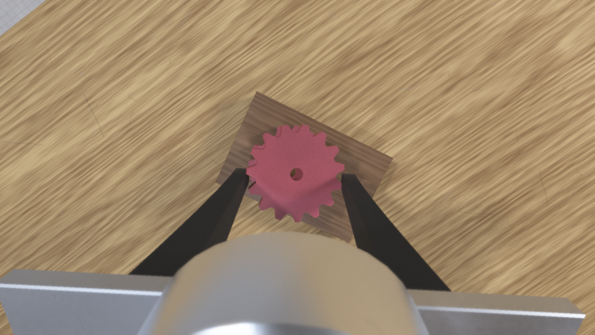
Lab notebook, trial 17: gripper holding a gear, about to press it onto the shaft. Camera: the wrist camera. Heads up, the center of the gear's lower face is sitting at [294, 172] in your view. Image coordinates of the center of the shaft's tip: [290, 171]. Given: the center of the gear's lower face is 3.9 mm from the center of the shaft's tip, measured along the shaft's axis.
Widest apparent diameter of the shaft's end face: 11 px
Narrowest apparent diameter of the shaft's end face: 11 px
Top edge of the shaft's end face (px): [290, 166]
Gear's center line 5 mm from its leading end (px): [296, 173]
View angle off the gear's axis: 12°
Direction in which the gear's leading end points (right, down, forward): [-0.15, -0.14, 0.98]
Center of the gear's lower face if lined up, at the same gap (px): [290, 172]
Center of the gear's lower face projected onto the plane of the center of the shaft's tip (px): [294, 171]
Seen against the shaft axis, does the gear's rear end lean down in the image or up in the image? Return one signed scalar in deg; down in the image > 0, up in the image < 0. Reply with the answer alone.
0
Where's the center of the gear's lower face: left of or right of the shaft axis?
Right
